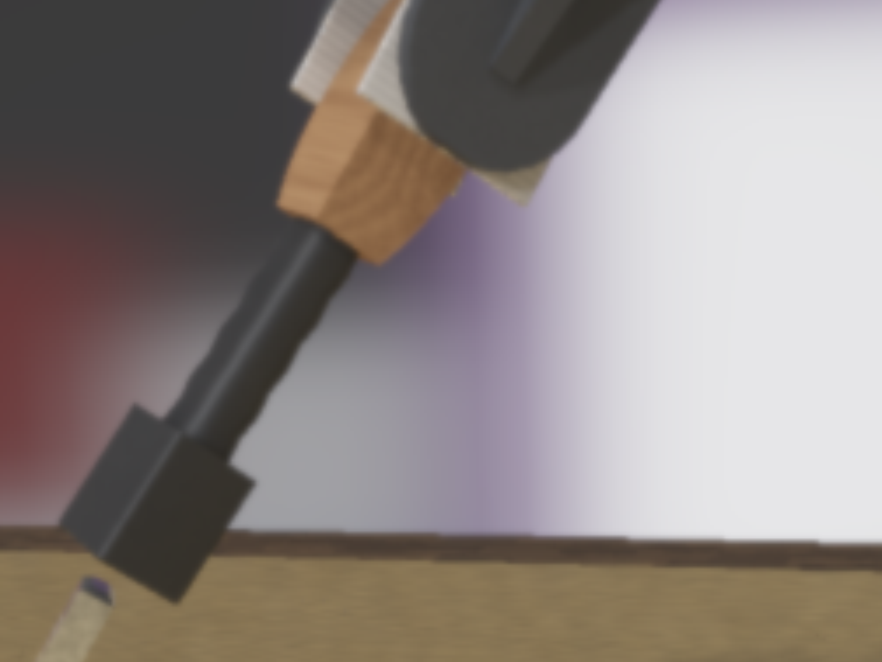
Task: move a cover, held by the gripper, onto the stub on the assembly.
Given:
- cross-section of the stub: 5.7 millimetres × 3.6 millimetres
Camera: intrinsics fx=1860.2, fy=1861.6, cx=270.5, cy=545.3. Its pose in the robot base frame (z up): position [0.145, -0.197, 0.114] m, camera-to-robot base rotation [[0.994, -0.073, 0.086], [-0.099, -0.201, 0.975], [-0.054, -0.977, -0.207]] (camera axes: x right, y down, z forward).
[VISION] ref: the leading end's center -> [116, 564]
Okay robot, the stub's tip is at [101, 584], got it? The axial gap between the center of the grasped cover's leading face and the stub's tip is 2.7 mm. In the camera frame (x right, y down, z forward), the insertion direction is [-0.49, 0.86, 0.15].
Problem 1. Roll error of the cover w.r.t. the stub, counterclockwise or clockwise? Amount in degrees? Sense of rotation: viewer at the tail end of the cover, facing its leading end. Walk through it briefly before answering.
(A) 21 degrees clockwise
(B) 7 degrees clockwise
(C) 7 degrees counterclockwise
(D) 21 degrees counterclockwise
Across its leading end, its midline runs from [74, 540] to [156, 588]
Matched to the stub, that would run from [71, 536] to [160, 592]
So it's rolled about 21° counterclockwise
Final answer: D
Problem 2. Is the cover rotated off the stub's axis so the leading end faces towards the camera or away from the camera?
Towards
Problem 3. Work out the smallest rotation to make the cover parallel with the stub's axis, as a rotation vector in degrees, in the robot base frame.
[5, -4, -4]
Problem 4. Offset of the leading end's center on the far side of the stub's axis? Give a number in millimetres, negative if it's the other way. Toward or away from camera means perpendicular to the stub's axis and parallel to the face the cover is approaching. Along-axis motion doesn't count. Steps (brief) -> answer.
Leading end at [116, 564], stub at [101, 584]
Gap along the axis ≈ 2.7 mm
Pushed straight on, it lands at [102, 588]
Its miss has a component of 2.7 px towards the camera
Scale that way ≈ 2.17 px/mm
Offset = 2.7 / 2.17 = 1.2 mm
Final answer: -1.2
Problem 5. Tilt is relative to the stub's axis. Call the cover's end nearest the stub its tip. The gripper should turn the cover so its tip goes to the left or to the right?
So the tip goes to the right.
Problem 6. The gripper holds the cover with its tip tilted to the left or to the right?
The tip is tilted to the left.
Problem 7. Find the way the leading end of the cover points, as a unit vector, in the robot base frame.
[-0.60, -0.09, -0.80]
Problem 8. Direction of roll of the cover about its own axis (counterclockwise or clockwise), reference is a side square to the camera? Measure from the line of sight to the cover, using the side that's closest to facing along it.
Counterclockwise
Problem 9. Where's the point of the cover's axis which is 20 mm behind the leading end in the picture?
[228, 390]
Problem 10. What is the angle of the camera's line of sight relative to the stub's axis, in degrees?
78
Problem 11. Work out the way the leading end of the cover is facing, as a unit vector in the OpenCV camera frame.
[-0.54, 0.84, 0.02]
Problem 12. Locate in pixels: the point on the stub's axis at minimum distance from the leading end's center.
[115, 561]
